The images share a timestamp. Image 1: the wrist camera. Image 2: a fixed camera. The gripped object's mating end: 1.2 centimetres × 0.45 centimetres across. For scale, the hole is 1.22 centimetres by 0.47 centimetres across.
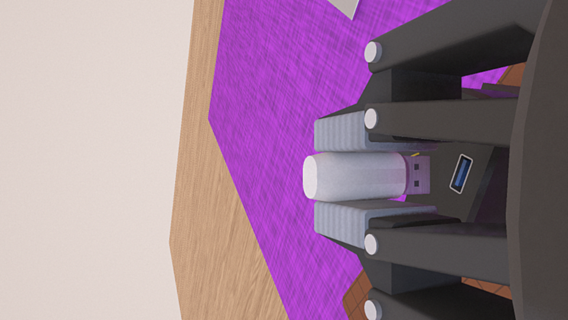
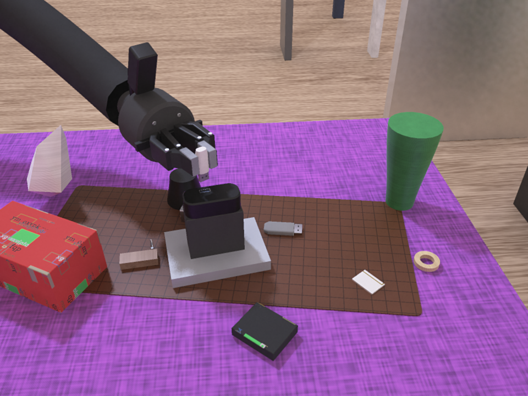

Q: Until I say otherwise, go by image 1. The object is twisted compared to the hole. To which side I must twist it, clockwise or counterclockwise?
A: Clockwise

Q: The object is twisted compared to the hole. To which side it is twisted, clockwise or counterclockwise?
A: Counterclockwise

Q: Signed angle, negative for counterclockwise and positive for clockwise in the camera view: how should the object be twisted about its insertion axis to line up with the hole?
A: 24°
